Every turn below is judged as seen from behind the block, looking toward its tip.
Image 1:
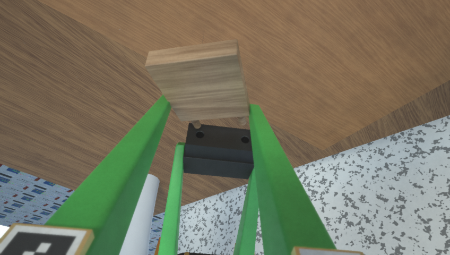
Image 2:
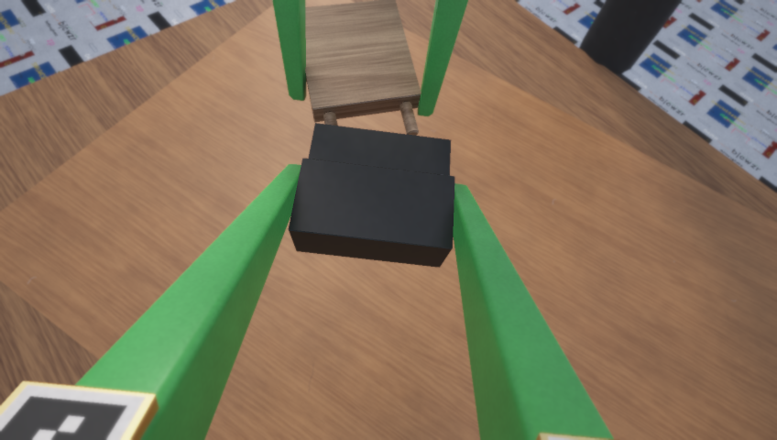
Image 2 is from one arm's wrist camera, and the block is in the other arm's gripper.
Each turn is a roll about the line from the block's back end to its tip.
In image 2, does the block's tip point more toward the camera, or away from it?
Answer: Toward
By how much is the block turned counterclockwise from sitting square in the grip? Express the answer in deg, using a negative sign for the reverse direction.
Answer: 1
